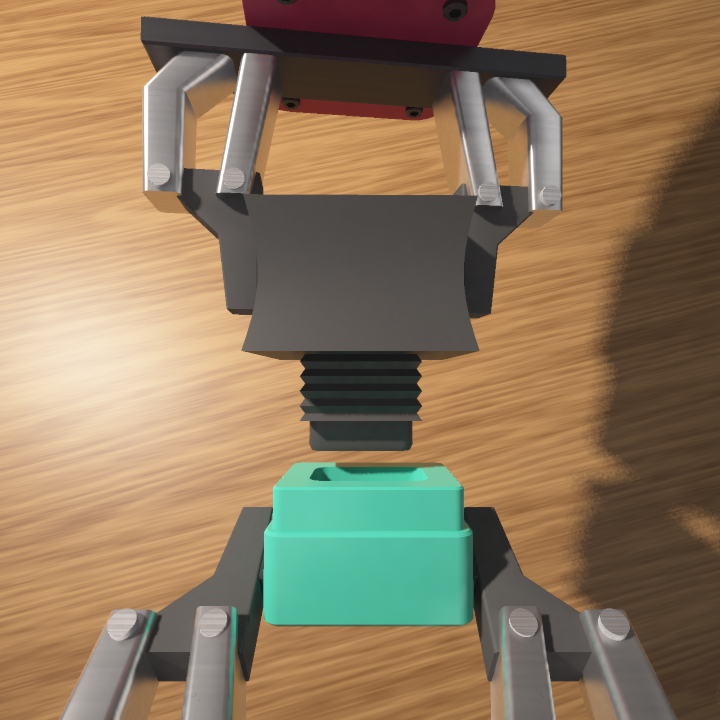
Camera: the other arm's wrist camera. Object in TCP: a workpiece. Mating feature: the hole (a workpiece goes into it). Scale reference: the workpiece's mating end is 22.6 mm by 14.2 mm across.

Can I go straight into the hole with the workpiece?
Not yet. Shift the workpiece 2 mm to the right and 9 mm toward the viewer. Then push it straight in.
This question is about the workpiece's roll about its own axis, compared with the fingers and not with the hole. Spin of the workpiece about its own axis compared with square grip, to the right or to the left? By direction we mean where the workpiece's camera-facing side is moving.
Left
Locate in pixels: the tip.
(361, 446)
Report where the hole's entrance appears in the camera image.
(368, 473)
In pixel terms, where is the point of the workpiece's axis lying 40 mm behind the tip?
(361, 272)
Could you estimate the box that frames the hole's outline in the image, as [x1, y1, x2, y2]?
[307, 466, 429, 480]
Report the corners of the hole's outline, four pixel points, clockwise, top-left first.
(316, 466), (420, 466), (429, 480), (307, 480)
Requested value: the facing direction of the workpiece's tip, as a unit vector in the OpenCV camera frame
[0.00, 1.00, -0.05]
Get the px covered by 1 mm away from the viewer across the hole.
0.9
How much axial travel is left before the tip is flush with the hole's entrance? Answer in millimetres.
4 mm
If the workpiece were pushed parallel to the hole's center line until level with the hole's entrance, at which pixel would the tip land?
(361, 465)
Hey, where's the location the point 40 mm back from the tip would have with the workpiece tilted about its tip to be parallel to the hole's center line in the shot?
(361, 272)
